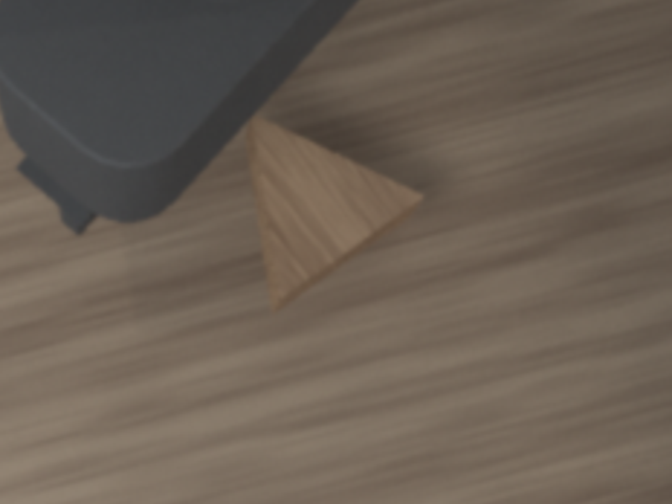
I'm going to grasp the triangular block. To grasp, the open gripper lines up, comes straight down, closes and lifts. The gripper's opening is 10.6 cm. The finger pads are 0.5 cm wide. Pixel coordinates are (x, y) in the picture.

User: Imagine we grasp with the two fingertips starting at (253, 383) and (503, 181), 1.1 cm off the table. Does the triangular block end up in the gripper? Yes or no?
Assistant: No
